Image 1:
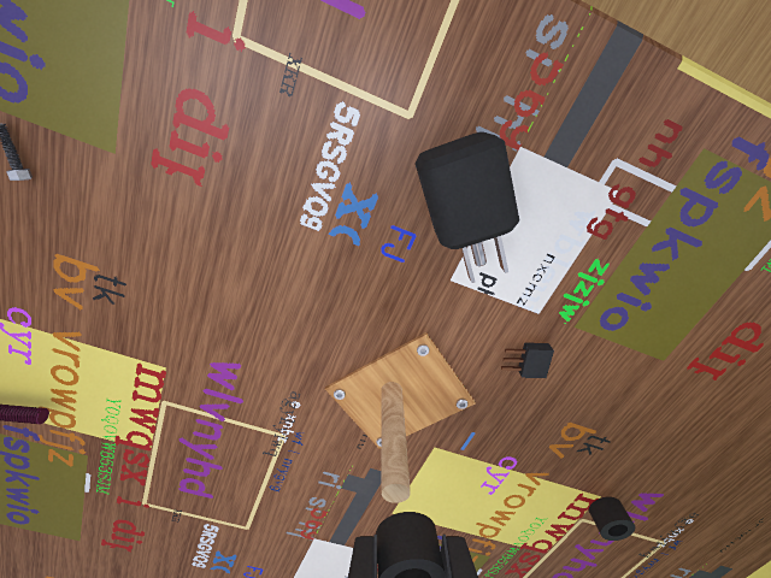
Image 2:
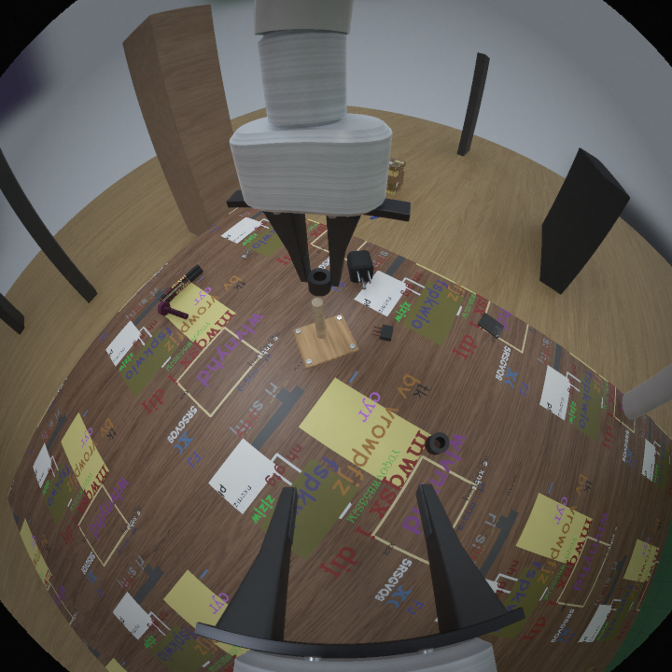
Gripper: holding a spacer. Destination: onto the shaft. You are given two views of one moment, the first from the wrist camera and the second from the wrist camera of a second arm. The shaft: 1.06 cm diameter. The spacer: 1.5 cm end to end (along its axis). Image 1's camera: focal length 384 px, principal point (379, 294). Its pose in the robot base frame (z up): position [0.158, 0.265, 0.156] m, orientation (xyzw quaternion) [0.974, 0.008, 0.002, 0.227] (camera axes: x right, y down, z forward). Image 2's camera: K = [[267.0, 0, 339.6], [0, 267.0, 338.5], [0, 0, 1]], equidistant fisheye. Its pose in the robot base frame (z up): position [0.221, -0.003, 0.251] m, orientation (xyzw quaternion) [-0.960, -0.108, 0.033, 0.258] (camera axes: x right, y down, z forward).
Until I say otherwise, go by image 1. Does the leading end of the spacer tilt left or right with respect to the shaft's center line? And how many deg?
Left, 3.9°

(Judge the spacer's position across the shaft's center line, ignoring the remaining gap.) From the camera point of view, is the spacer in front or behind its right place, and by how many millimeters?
In front, 3 mm

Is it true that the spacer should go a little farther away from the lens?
Yes

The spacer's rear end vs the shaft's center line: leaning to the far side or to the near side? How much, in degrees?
Near side, 1.9°

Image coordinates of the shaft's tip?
(395, 493)

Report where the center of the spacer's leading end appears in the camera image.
(405, 531)

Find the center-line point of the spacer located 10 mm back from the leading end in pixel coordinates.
(409, 563)

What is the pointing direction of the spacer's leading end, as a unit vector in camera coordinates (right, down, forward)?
[-0.07, -0.41, 0.91]

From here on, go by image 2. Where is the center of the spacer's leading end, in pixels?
(319, 288)

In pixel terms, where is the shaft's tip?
(317, 302)

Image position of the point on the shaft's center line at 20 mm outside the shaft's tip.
(315, 287)

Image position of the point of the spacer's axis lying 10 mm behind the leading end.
(319, 280)

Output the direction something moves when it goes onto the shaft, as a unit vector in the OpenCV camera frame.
[0.01, 0.50, 0.86]

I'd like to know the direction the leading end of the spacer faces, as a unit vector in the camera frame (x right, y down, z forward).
[-0.06, 0.52, 0.85]

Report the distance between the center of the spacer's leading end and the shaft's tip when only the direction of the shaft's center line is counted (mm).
16 mm

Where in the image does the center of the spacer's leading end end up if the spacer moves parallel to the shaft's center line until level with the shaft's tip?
(320, 299)

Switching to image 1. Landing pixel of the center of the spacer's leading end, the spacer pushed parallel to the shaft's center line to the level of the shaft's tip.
(403, 487)

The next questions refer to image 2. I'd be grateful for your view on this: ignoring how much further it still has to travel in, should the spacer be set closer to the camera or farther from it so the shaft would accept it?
closer

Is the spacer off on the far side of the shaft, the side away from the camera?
Yes

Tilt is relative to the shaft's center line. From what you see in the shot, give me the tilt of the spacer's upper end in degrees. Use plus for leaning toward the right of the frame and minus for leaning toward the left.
4.3°

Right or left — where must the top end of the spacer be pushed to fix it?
It must be pushed to the left.

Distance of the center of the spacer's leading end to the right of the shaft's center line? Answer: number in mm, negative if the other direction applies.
3

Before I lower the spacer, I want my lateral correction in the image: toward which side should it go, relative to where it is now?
The left.
